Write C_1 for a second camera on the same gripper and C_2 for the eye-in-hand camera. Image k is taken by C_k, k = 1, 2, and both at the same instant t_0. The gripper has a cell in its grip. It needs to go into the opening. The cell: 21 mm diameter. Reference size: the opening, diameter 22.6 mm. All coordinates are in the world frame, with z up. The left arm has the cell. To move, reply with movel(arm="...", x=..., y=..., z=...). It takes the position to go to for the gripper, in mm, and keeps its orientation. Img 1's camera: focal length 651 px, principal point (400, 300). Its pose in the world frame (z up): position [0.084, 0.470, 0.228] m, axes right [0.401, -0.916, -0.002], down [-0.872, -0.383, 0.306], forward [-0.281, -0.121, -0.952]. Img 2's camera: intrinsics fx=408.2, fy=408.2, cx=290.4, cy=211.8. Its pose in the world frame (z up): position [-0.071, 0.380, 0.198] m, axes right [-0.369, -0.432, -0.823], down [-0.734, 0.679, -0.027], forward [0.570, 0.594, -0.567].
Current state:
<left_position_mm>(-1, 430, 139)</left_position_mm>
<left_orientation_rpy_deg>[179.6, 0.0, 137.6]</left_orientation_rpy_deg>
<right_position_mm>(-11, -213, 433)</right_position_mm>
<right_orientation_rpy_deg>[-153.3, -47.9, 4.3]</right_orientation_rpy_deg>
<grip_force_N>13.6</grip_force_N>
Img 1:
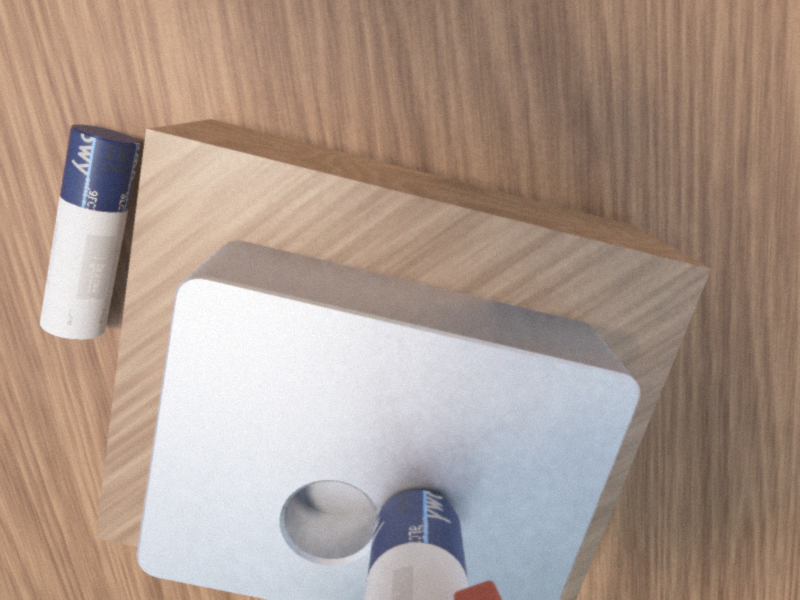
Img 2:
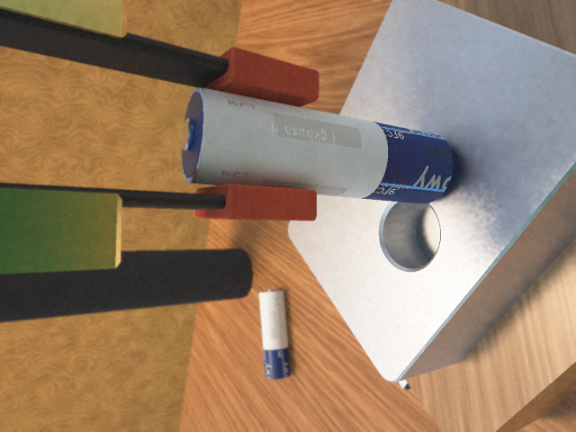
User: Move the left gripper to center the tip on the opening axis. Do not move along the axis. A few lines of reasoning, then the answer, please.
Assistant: Now at (-1, 430, 139)
Move by (-9, 19, 0)
x: -1 - 9 = -10
y: 430 + 19 = 449
z: 139 + 0 = 139
Answer: movel(arm="left", x=-10, y=449, z=139)

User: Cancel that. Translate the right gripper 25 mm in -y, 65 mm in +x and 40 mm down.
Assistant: movel(arm="right", x=54, y=-238, z=393)
